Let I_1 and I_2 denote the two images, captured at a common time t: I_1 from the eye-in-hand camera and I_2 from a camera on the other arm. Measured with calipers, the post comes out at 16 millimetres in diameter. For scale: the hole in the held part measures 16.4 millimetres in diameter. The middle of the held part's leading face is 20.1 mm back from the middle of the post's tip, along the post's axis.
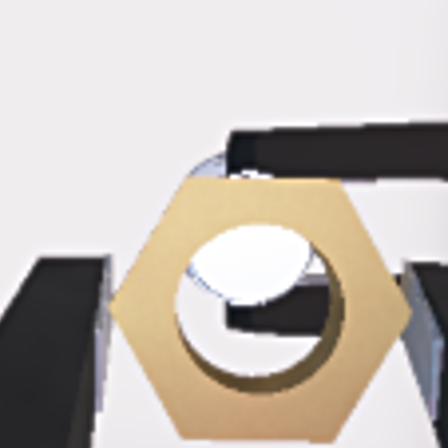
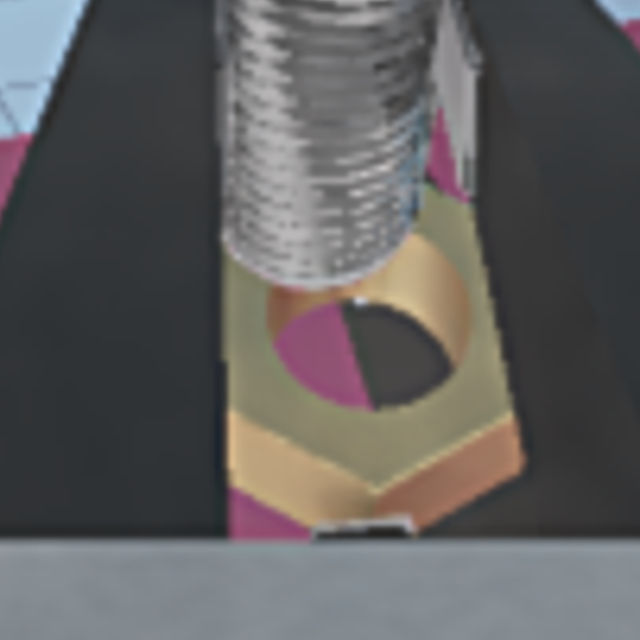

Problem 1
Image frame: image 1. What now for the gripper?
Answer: Shift the held part 5 mm toward the top of the picture. Then guide it straight on.
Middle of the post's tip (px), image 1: [249, 240]
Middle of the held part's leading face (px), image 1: [253, 298]
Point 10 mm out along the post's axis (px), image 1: [250, 244]
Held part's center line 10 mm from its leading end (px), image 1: [258, 307]
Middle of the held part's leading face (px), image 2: [369, 314]
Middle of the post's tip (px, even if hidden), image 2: [312, 195]
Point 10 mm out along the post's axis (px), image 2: [306, 255]
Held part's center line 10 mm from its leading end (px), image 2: [362, 368]
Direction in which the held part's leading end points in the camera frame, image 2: [0.00, -0.59, -0.81]
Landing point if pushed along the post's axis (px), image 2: [385, 198]
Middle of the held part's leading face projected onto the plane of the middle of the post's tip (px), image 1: [250, 284]
